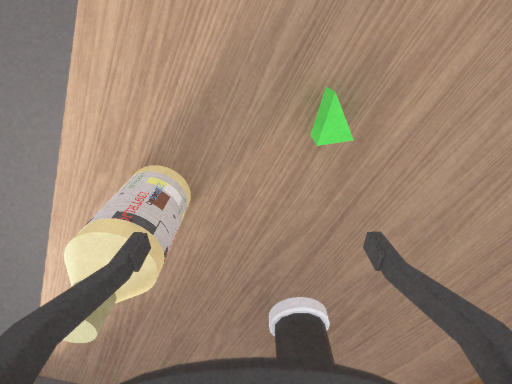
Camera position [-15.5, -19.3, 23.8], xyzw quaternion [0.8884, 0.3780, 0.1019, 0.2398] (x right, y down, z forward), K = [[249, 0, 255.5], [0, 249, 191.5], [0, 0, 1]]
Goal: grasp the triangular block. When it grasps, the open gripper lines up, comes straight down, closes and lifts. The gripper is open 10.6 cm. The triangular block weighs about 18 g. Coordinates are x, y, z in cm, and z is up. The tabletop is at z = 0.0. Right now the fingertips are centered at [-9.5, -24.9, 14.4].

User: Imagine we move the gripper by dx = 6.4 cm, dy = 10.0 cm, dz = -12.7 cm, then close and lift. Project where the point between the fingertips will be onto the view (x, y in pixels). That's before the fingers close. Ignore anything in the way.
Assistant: [388, 123]

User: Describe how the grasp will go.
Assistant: A finger hits the triangular block on the way in.

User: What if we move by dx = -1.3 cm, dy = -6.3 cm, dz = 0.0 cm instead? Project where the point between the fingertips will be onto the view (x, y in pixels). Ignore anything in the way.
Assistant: [160, 286]

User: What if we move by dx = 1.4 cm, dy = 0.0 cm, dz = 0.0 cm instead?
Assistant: [275, 254]

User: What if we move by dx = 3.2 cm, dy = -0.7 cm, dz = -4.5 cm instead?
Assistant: [280, 226]

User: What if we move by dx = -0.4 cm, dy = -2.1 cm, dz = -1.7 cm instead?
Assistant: [226, 235]

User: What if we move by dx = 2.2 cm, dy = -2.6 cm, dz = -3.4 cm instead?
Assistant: [252, 244]

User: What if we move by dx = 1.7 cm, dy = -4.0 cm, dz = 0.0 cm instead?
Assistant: [227, 293]

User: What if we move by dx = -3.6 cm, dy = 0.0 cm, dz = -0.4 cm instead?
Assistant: [201, 189]

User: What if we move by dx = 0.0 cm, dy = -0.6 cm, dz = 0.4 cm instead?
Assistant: [247, 252]
